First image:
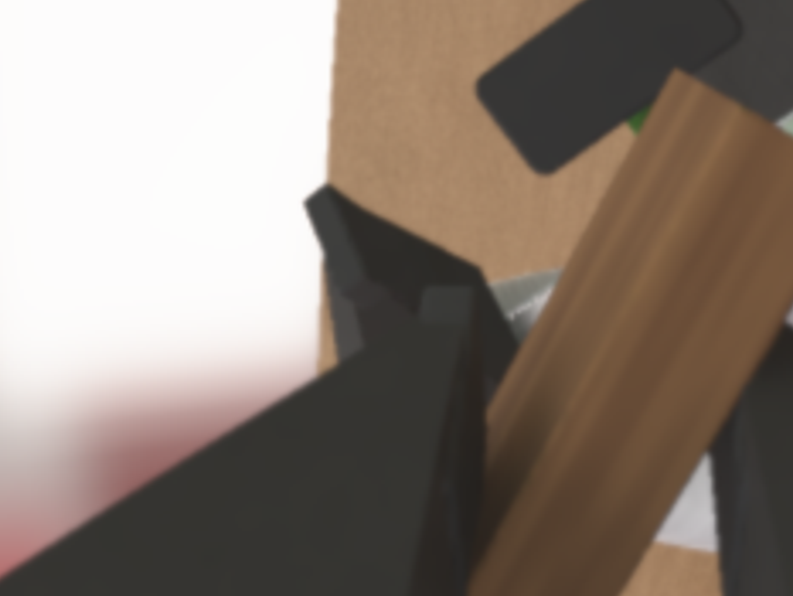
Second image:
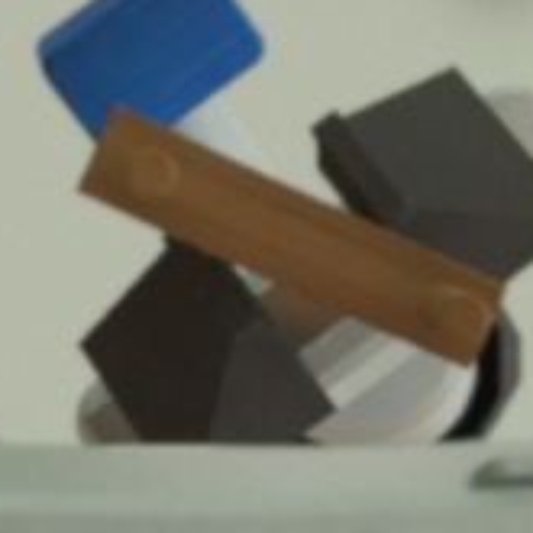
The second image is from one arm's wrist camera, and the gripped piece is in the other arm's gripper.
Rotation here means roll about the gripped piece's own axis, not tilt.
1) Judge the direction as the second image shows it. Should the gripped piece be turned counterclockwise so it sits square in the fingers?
no
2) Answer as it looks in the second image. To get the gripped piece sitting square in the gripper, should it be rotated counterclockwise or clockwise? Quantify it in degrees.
29° clockwise
